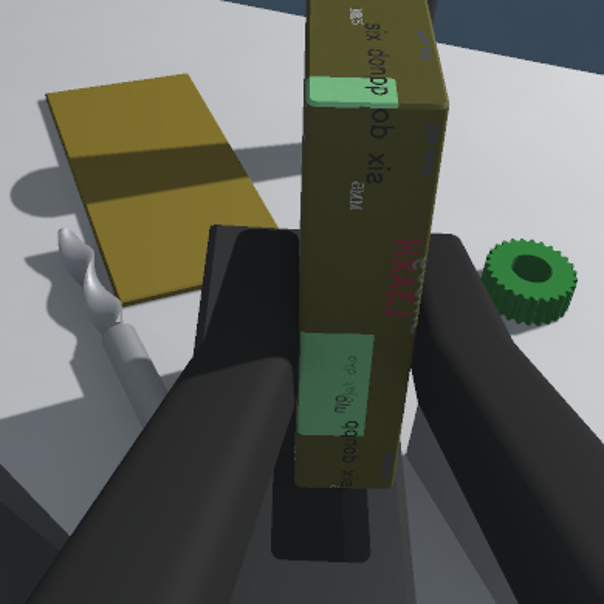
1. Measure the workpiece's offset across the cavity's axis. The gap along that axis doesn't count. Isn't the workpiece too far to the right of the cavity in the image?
Yes
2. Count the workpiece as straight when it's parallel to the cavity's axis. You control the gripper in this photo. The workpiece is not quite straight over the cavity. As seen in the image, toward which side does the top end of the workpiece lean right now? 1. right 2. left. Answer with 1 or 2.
2
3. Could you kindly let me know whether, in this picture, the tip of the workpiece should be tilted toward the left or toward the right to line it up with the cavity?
The tip should be tilted toward the left.
